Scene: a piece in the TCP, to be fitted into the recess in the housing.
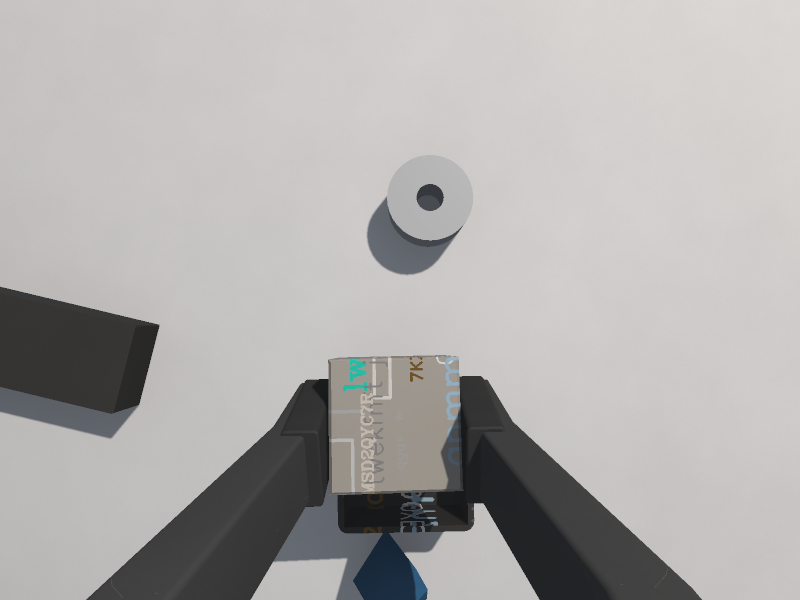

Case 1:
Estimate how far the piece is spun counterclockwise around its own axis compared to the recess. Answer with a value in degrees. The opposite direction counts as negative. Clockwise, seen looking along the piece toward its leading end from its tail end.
0
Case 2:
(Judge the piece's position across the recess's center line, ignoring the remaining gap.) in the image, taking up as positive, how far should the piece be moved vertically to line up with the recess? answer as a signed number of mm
-20.9 mm
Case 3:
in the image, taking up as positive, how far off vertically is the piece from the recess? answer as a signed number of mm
+20.9 mm
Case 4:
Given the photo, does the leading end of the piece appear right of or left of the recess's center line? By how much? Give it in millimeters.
4.5 mm left
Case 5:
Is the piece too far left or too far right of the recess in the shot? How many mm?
Left, 4.5 mm
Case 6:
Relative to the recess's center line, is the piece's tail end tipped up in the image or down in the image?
Up
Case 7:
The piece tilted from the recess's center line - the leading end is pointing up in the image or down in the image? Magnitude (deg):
4 deg down
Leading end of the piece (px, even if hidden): [393, 408]
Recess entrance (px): [404, 463]
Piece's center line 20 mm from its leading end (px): [393, 416]
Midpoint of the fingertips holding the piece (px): [394, 409]
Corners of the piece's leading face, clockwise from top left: [342, 359], [441, 357], [444, 458], [343, 461]
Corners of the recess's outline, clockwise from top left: [342, 402], [464, 399], [468, 524], [344, 527]
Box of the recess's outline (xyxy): [342, 399, 468, 527]
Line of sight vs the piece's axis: 7 deg
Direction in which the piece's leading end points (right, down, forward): [-0.03, 0.10, 0.99]
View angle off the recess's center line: 17 deg
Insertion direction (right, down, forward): [0.00, 0.04, 1.00]
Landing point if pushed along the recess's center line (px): [393, 407]
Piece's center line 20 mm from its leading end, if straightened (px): [391, 419]
